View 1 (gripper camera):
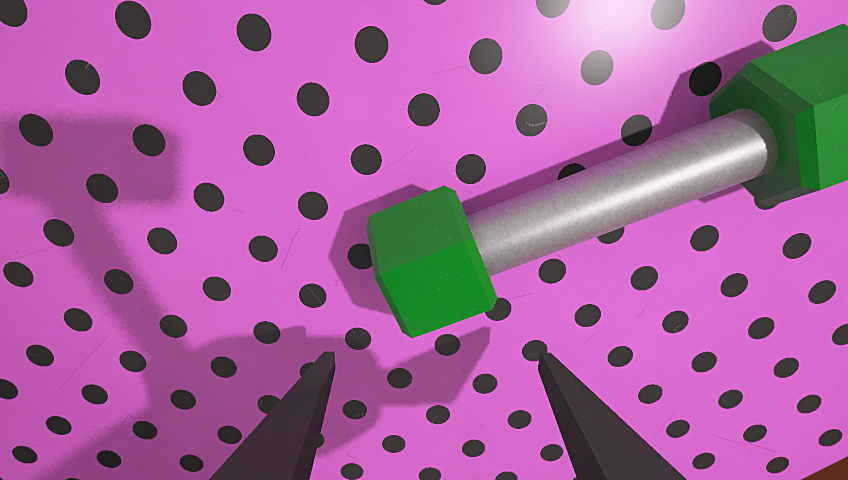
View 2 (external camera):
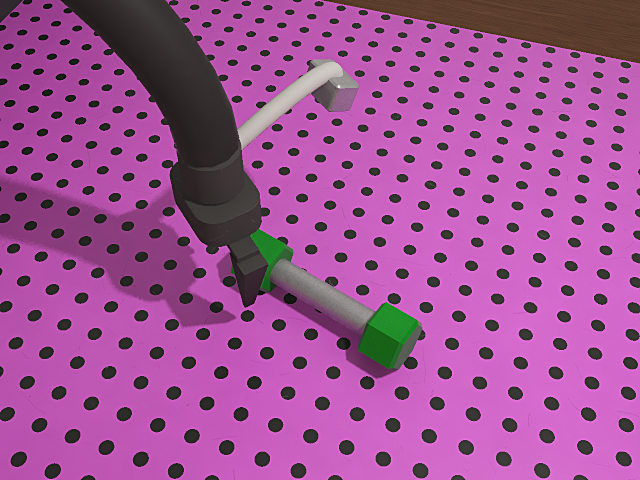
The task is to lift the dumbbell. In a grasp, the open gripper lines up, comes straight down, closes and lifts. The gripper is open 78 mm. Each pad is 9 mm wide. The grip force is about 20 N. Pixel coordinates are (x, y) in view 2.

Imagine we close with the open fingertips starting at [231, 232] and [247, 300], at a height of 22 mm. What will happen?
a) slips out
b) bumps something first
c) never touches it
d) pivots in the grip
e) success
a
